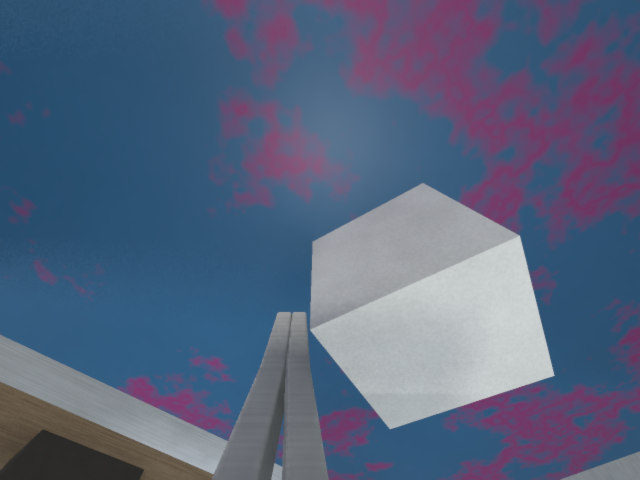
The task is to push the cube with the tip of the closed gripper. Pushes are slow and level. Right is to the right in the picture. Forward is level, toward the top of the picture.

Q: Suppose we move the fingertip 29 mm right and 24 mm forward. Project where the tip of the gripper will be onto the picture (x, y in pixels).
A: (364, 280)

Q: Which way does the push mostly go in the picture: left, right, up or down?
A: right

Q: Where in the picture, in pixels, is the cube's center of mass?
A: (408, 294)

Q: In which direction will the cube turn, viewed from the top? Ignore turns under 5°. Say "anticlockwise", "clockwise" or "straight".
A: clockwise

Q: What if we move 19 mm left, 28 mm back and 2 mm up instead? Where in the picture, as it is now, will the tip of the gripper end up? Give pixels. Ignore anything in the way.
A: (255, 377)
